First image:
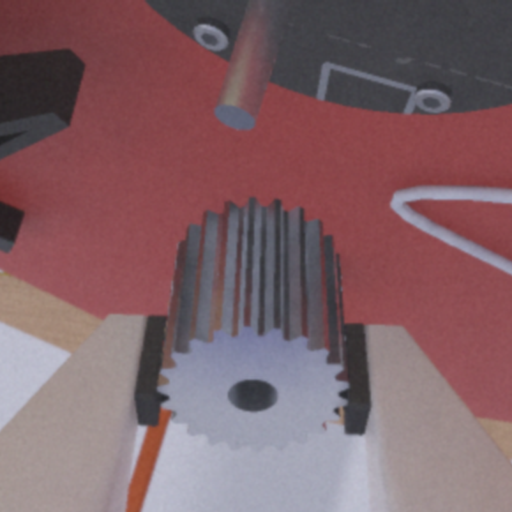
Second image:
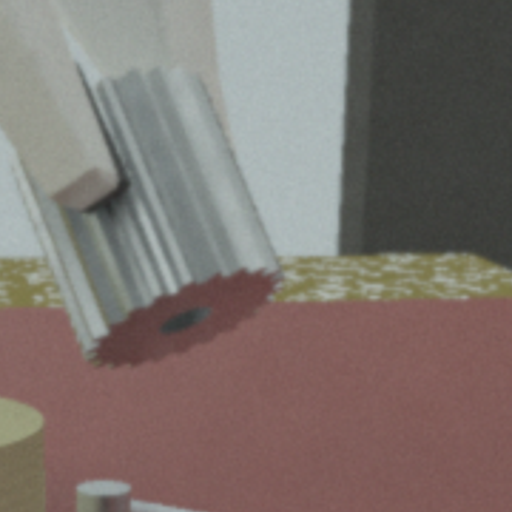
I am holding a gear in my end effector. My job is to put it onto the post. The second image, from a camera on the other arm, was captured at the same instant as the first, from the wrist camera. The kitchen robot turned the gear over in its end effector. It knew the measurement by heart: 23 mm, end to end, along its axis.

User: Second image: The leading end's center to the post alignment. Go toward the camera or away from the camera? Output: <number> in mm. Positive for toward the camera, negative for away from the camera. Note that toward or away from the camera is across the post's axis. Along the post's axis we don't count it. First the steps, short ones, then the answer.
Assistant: The second image: leading end at (185,320), post at (103,488)
The first image: leading end at (257,268), post at (234,117)
Let g be the gap along the axis, d the offset away from the second image's camera, and s the offset to the right in the second image
s ≈ 8.4 mm
In the second image it looks 17.3 mm out along the axis: 0.96 g + 0.27 d - 0.01 s = 17.3
In the first image it looks 8.9 mm across the axis (right is positive): 0.79 d + 0.62 s = 8.9
Solving: g = 16.8 mm, d = 4.7 mm
=> 4.7
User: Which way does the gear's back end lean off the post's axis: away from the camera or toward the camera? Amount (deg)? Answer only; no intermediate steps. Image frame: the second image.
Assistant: away, 28°
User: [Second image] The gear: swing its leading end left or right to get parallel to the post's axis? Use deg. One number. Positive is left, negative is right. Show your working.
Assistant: Leading end at (185,320)
10 mm back along its center line: (150,234)
If it were straight, that would be at (187,221)
The difference has a component of 35.7 px left
At about 9.71 px/mm, that's 35.7 / 9.71 = 3.7 mm
Its back end leans asin(3.7 / 10) = 22° that way, so its leading end points right
=> 22
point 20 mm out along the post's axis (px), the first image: (189,261)
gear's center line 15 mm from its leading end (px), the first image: (254,348)
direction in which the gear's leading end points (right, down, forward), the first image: [0.03, -0.80, 0.59]
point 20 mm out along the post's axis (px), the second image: (103,295)
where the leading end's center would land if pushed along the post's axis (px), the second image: (183,476)
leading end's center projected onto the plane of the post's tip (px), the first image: (292,153)
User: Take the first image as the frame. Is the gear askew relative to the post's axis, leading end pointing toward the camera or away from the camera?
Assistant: away
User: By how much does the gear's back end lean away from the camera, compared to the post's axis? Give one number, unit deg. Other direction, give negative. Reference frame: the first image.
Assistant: -34
